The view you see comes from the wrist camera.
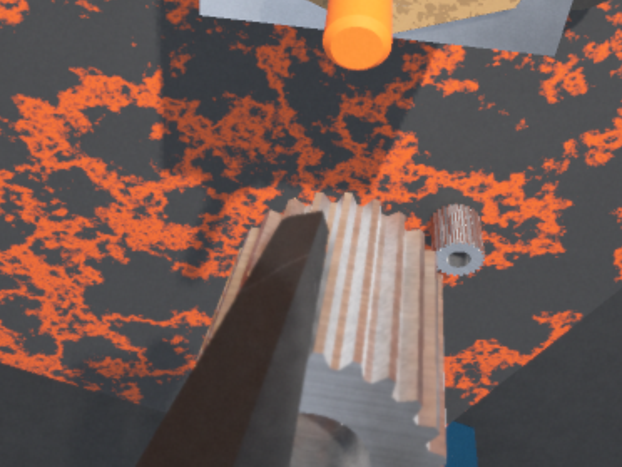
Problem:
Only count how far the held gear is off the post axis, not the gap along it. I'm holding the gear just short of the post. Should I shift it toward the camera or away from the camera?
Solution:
I should shift it toward the camera.
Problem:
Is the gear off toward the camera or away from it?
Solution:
away
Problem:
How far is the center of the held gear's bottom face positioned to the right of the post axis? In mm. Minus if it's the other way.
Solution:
0
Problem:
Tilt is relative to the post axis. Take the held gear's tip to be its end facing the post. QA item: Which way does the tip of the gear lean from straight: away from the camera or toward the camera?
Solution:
The tip leans 13° away from the camera.
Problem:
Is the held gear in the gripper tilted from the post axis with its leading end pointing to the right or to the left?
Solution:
right
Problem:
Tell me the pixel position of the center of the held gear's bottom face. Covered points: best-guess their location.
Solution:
(338, 281)
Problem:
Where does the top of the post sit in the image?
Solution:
(357, 48)
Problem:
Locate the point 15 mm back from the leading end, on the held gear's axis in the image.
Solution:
(320, 382)
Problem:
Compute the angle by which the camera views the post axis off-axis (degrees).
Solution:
37
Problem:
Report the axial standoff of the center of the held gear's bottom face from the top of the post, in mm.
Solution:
28
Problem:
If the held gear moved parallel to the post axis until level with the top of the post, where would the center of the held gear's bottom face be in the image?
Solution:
(349, 127)
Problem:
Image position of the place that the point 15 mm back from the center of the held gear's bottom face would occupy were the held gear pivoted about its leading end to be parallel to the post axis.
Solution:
(329, 404)
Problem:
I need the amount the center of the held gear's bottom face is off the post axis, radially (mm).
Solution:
16
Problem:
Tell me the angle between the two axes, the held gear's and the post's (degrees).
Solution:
14
